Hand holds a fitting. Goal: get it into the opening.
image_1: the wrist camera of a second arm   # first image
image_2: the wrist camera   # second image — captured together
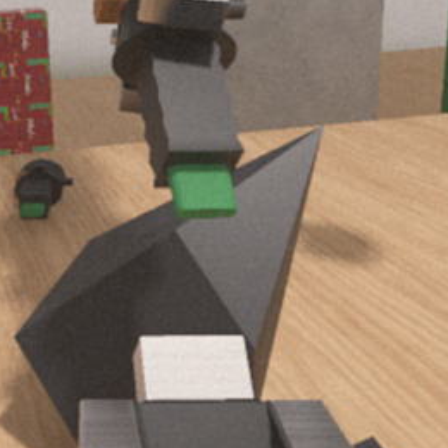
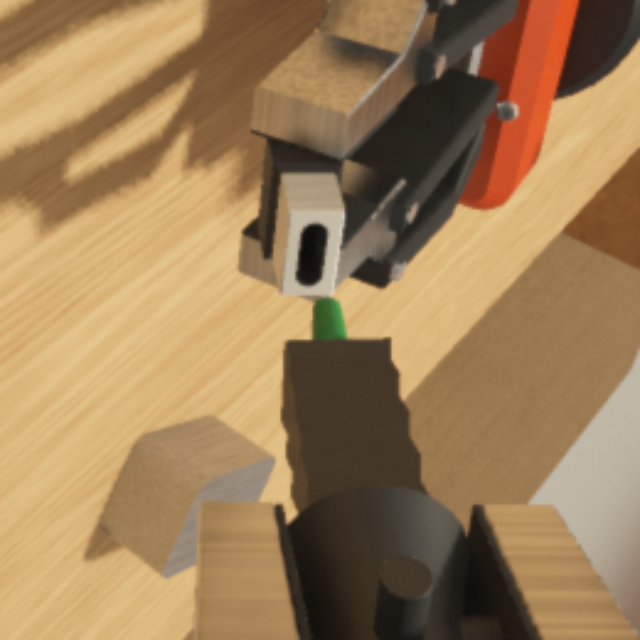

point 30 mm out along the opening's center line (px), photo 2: [338, 377]
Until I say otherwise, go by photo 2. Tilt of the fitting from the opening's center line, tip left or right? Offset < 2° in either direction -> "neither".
neither
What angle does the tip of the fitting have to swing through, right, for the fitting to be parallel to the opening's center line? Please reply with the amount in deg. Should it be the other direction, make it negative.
-1
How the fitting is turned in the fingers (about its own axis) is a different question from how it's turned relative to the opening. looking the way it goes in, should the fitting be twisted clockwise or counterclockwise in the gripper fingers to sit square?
clockwise
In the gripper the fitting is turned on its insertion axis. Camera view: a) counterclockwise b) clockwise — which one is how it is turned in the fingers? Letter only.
a
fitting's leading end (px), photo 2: [324, 328]
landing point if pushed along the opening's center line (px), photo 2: [300, 215]
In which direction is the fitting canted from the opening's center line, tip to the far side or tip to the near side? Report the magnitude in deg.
near side, 2°
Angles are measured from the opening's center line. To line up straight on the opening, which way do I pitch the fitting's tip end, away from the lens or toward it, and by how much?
Away from the lens, 2°
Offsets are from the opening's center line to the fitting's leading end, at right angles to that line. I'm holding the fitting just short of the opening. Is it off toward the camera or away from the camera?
It's off toward the camera.
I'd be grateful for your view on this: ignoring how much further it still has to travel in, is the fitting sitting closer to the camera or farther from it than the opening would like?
closer
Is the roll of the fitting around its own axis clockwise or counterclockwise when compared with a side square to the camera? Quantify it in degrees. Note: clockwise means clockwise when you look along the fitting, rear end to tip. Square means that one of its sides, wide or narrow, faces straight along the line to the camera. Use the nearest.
clockwise, 10°
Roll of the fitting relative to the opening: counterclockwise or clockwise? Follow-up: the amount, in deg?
counterclockwise, 4°
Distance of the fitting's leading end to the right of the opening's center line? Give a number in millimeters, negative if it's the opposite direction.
0
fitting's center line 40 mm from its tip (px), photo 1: [174, 61]
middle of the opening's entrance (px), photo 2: [311, 255]
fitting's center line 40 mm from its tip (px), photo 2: [367, 559]
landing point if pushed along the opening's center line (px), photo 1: [228, 349]
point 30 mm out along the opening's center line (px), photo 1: [167, 201]
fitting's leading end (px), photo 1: [207, 213]
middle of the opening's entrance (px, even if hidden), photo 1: [186, 344]
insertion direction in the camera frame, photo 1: [0.01, 0.85, -0.52]
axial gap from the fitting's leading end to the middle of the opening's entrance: 29 mm
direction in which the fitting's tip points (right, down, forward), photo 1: [0.06, 0.85, -0.53]
